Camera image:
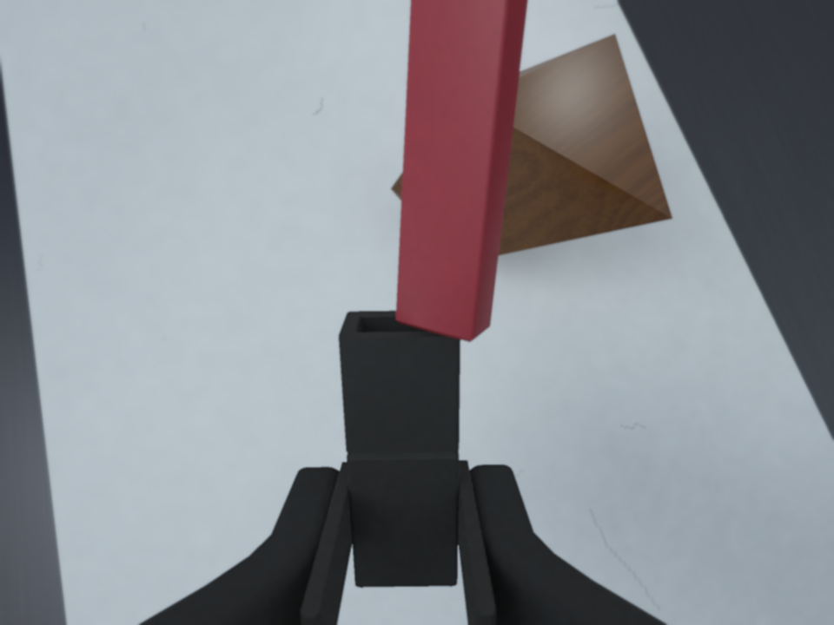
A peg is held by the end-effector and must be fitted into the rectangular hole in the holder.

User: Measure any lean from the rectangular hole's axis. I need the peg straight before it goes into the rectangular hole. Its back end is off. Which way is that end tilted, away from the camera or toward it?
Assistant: Toward the camera.
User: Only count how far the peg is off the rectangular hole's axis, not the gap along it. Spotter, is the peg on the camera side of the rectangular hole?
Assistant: Yes
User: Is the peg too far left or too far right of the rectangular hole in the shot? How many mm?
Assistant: Right, 5.8 mm
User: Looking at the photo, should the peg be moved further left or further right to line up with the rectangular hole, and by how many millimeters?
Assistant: Further left, 5.8 mm
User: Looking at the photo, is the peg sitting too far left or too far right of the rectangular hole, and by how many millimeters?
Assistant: Too far right, 5.8 mm
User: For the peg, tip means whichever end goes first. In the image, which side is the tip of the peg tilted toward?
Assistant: Left
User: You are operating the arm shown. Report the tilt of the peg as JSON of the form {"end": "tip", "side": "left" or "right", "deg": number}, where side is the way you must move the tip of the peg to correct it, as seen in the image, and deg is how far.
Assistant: {"end": "tip", "side": "right", "deg": 4}
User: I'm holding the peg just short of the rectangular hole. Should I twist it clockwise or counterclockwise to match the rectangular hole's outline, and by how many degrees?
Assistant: Counterclockwise, 30 degrees.
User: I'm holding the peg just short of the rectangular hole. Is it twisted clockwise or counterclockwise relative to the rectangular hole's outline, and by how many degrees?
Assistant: Clockwise, 30 degrees.
